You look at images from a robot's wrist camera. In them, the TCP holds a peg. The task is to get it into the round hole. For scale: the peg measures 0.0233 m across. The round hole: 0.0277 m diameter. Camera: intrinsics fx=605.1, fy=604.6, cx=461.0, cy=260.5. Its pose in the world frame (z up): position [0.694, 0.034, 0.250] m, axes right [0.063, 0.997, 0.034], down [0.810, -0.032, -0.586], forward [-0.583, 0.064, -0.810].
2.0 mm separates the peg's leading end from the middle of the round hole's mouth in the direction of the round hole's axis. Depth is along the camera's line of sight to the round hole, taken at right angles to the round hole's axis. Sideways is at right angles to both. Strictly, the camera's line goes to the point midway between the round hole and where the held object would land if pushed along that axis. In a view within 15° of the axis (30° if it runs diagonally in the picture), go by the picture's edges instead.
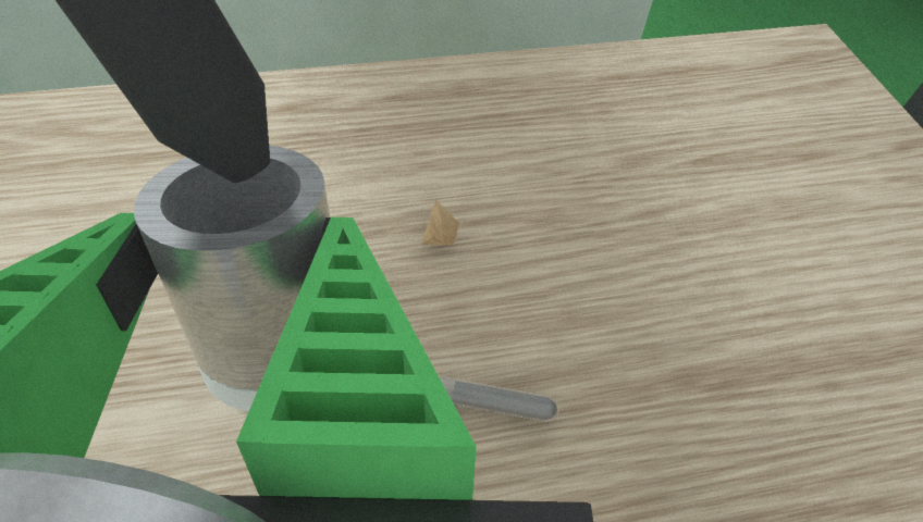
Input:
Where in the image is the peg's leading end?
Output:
(251, 171)

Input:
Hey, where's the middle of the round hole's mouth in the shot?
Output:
(232, 191)

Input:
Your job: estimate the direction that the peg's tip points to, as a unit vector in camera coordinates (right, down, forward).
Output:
[0.38, 0.77, 0.51]

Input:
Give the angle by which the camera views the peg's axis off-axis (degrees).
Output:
76

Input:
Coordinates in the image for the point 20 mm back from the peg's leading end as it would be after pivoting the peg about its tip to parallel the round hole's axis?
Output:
(228, 80)

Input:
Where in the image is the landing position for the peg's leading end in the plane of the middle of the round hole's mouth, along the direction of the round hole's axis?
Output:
(253, 179)

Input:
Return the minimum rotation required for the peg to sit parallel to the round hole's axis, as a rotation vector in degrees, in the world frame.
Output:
[-22, 9, -5]

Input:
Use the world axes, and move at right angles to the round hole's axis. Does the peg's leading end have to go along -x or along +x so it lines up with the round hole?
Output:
+x

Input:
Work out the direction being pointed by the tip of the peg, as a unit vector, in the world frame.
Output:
[0.35, 0.39, -0.85]

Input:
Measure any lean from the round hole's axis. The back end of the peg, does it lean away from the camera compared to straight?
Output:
Yes

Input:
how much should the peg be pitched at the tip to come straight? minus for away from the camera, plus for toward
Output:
-17°

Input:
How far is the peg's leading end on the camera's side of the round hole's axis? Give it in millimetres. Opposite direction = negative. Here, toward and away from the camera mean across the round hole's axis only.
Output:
-3.0

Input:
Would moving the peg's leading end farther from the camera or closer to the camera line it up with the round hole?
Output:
closer

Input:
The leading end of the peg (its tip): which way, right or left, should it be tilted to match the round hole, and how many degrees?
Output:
Left, 18°

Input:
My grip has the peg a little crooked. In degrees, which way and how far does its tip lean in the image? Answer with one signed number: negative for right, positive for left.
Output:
-18°
